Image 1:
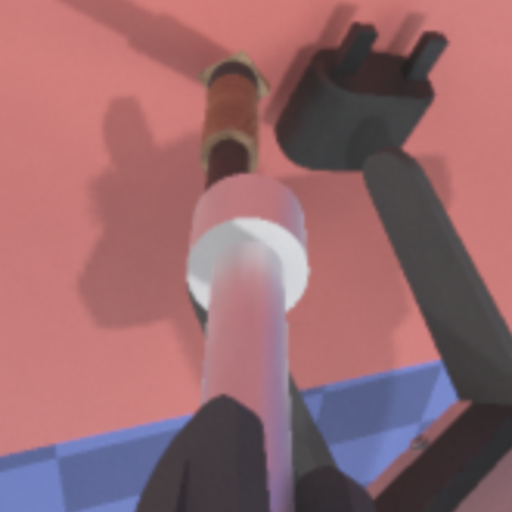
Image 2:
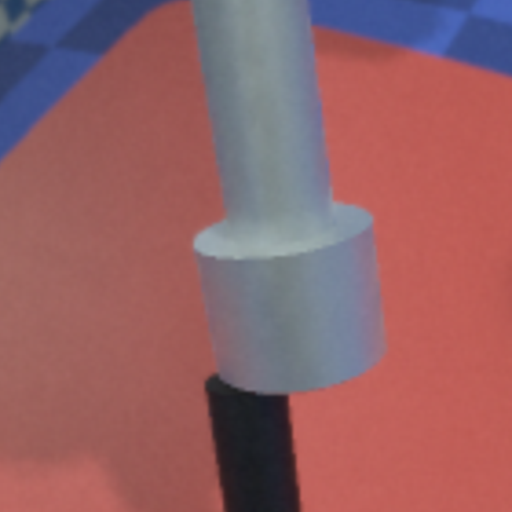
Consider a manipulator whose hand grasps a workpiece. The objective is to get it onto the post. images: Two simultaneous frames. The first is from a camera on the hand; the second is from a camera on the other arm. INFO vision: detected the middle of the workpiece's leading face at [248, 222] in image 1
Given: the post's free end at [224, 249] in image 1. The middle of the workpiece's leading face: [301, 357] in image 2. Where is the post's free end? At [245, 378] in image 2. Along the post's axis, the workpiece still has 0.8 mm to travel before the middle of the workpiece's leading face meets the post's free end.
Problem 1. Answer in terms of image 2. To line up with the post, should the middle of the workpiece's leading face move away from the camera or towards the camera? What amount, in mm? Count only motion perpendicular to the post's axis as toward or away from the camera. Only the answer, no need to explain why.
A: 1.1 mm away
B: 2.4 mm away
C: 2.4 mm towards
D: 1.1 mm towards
C

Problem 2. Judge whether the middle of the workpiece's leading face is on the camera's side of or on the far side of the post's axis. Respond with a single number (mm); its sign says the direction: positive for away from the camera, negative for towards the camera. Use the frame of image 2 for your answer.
2.4

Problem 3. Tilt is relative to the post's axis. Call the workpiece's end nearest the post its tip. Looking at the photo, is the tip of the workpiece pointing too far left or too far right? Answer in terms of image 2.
It's pointing too far right.

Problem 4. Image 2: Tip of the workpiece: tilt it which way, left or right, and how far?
2.5° to the left
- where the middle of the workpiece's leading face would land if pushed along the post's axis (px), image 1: [248, 220]
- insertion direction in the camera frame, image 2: [0.08, 0.89, 0.45]
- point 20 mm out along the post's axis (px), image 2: [222, 196]
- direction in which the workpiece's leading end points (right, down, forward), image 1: [-0.01, -0.30, 0.95]

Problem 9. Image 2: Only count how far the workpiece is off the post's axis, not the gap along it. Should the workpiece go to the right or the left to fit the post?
It should go to the left.

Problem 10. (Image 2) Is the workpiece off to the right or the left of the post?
It's off to the right.

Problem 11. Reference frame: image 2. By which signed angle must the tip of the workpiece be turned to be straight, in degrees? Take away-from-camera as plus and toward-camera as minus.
-3.2°
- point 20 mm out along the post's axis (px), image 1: [220, 312]
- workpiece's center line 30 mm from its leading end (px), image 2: [261, 86]
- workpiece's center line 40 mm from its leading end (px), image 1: [245, 379]
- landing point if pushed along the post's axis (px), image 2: [302, 363]

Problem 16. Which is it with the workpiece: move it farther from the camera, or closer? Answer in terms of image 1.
Move it farther from the camera, 5.5 mm.

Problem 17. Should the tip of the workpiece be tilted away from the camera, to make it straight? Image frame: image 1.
Yes

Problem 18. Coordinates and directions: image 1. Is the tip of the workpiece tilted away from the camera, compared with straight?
No
